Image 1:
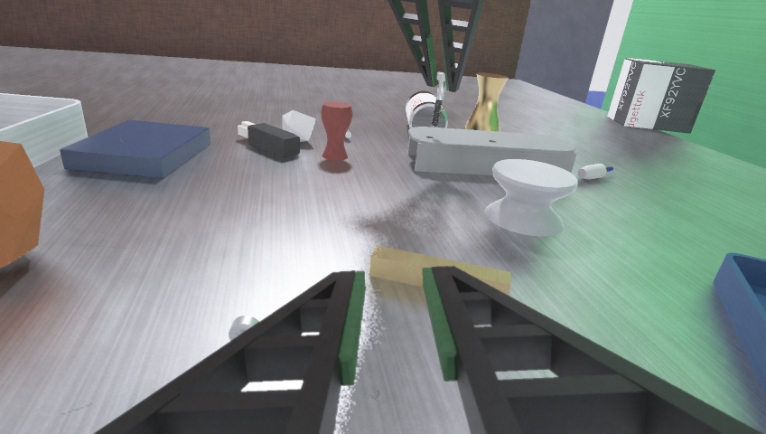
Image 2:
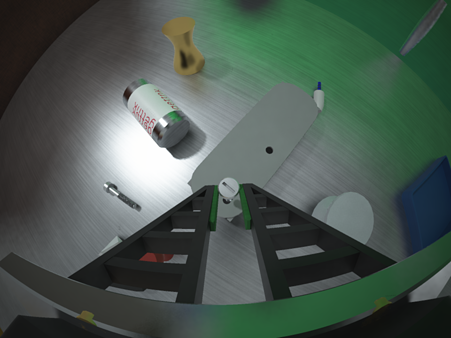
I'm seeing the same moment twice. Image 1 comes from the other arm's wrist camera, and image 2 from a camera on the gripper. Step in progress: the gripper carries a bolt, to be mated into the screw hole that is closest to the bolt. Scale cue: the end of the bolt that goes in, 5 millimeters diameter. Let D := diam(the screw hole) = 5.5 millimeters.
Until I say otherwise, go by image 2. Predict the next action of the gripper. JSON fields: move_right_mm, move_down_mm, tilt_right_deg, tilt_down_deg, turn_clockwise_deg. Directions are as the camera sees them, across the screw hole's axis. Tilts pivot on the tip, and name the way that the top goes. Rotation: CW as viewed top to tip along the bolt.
{"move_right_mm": -1.6, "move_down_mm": 0.8, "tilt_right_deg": -1, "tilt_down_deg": 4, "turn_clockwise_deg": 0}
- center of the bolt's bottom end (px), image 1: [434, 126]
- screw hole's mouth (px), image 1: [430, 137]
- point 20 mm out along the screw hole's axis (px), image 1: [434, 107]
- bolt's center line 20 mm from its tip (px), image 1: [440, 96]
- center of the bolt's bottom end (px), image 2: [229, 197]
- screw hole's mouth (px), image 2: [226, 199]
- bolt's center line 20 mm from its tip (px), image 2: [228, 192]
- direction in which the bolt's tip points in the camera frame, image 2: [0.03, 0.30, 0.95]
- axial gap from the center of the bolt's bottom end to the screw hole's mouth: 8 mm
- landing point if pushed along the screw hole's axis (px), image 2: [229, 198]
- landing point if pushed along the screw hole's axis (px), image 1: [432, 137]
